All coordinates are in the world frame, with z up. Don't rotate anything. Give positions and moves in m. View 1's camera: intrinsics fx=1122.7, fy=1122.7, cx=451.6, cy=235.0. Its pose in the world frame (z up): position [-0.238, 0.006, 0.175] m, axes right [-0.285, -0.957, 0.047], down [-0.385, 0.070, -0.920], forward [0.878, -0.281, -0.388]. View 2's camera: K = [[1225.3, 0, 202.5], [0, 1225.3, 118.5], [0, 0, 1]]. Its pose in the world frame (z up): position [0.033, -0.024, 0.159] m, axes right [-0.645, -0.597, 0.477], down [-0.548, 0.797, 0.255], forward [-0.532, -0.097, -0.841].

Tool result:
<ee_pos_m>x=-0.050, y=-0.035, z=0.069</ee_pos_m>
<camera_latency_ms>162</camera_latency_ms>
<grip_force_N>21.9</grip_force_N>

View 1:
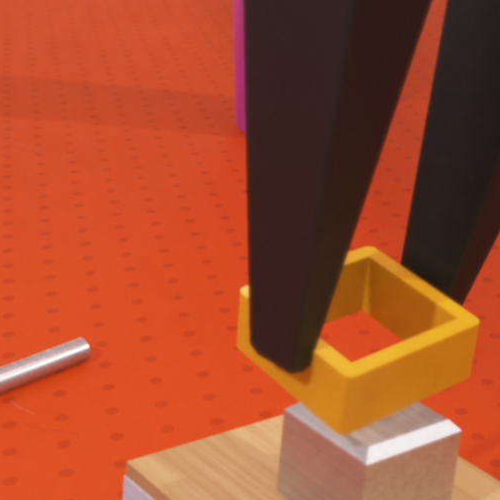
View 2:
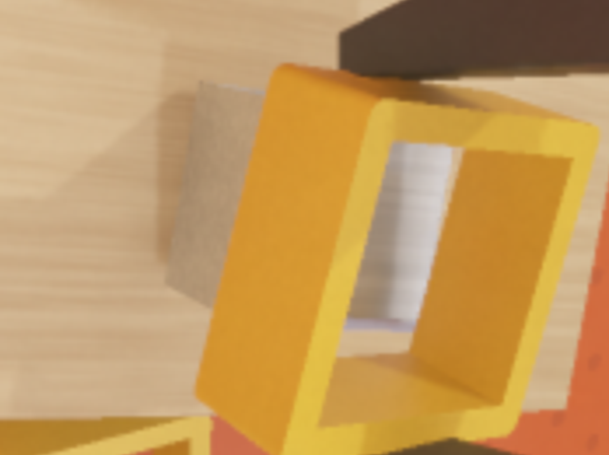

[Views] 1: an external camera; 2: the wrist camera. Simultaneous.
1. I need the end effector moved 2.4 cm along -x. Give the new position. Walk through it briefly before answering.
Now at x=-0.050, y=-0.035, z=0.069
Move by x=-0.024, y=0.000, z=0.000
x: -0.050 - 0.024 = -0.074
y: -0.035 + 0.000 = -0.035
z: 0.069 + 0.000 = 0.069
Answer: x=-0.074, y=-0.035, z=0.069
